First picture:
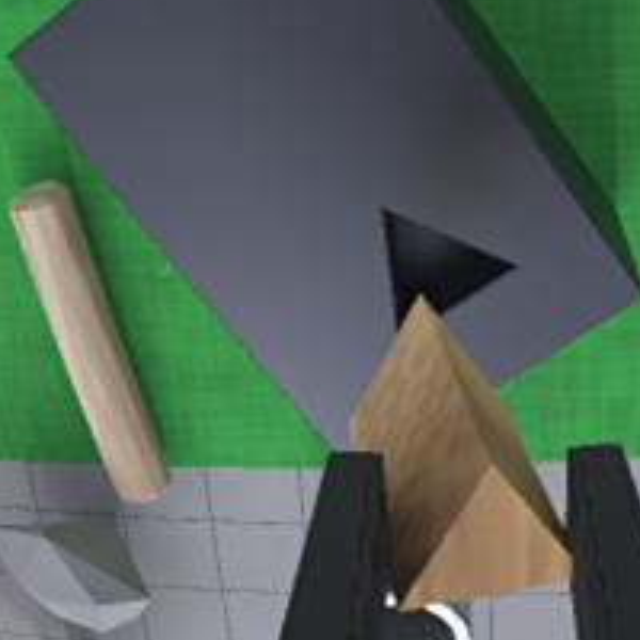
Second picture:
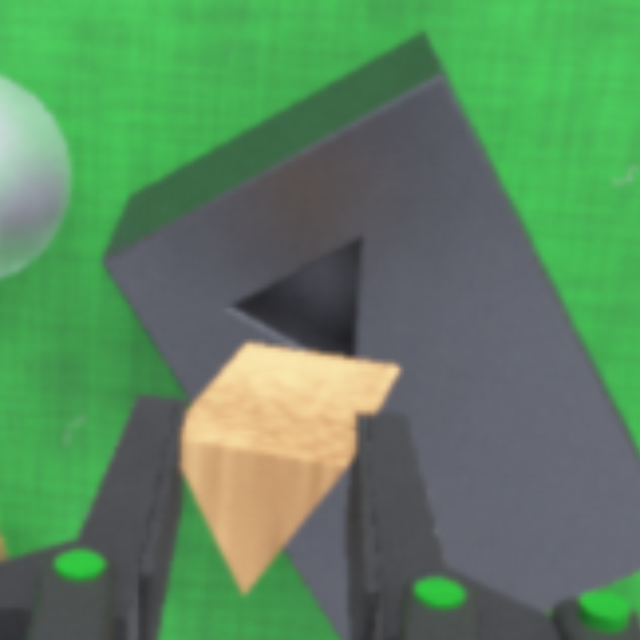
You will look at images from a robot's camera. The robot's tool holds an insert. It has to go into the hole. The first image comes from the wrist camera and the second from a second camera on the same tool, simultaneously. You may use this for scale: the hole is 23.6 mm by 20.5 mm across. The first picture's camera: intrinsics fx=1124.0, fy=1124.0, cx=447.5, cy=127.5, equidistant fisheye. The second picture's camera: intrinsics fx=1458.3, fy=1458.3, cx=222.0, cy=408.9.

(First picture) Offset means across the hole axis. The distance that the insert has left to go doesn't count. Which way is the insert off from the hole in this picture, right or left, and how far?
Left, 1 mm
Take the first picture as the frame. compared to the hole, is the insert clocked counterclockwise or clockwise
clockwise
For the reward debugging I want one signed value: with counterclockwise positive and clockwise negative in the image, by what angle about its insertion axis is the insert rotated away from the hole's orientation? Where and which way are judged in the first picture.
-33°
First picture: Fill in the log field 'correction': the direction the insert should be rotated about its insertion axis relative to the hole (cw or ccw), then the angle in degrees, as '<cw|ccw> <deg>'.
ccw 33
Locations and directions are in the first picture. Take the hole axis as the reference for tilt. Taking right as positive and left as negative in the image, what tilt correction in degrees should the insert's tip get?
13°
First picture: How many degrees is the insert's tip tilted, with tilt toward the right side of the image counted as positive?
-13°
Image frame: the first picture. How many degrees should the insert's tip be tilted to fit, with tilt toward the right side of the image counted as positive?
13°
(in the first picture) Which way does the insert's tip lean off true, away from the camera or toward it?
Toward
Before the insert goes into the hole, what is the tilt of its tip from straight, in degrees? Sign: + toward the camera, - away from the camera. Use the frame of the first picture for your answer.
+2°
